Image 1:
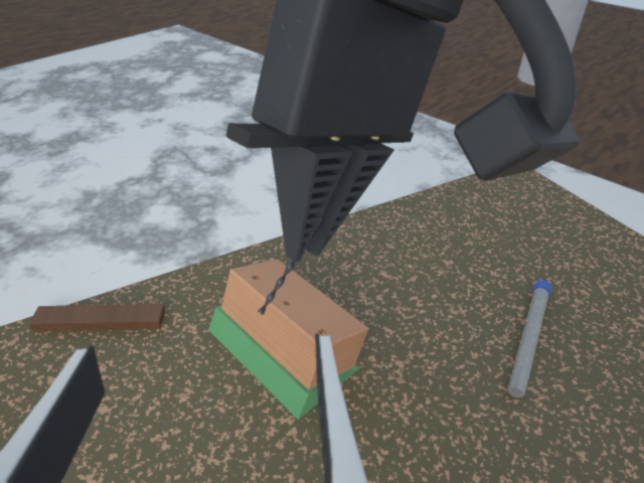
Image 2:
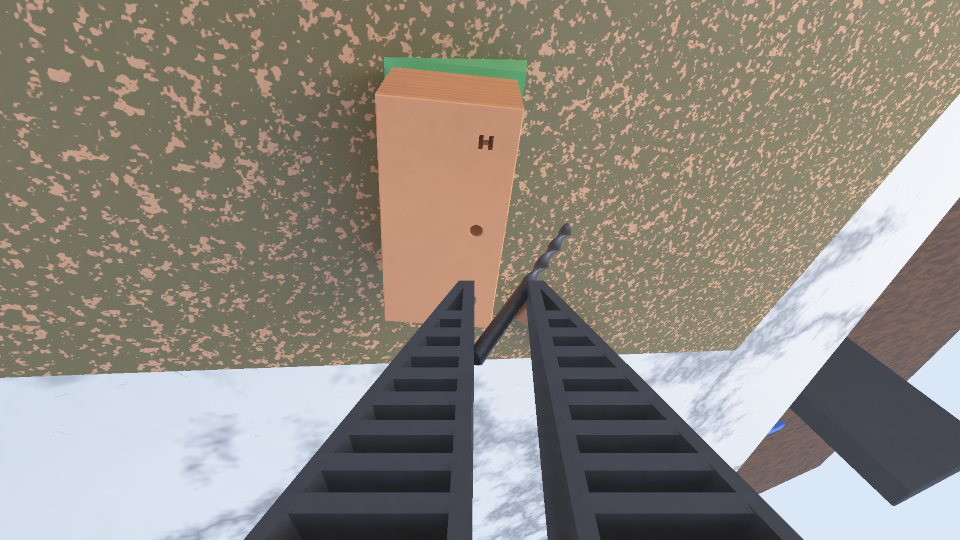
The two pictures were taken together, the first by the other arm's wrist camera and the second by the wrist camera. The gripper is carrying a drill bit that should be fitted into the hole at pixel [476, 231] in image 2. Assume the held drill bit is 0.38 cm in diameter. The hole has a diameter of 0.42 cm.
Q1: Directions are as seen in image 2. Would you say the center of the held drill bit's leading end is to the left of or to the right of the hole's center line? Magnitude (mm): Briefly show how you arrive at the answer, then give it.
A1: Leading end at (568, 228), hole at (476, 231)
Gap along the axis ≈ 5.3 mm
Pushed straight in, it lands at (565, 219)
Its miss has a component of 90.1 px to the right
Scale that way ≈ 3.18 px/mm
Offset = 90.1 / 3.18 = 28.3 mm
Answer: 28.3 mm right
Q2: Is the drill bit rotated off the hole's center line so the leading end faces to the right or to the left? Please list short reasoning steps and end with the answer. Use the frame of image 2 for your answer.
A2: Leading end at (568, 228)
50 mm back along its center line: (496, 329)
If it were straight, that would be at (605, 352)
The difference has a component of 104.4 px to the left
At about 4.62 px/mm, that's 104.4 / 4.62 = 22.6 mm
Its tail end leans asin(22.6 / 50) = 27° that way, so its leading end points to the right
Answer: Right
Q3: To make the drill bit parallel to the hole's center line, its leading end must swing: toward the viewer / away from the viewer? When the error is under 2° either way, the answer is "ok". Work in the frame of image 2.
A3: Toward
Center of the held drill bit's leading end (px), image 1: (260, 313)
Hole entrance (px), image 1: (286, 302)
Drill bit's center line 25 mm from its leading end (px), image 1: (285, 273)
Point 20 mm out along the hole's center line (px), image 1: (295, 273)
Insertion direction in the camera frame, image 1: [-0.27, 0.88, 0.40]
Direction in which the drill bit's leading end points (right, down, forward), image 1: [-0.54, 0.84, 0.01]
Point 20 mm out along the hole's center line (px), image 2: (475, 269)
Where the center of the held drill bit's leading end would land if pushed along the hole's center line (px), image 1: (258, 321)
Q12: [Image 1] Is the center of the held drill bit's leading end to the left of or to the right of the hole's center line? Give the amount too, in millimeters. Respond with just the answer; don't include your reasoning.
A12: 12.6 mm left
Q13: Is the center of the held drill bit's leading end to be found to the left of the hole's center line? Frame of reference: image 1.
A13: Yes
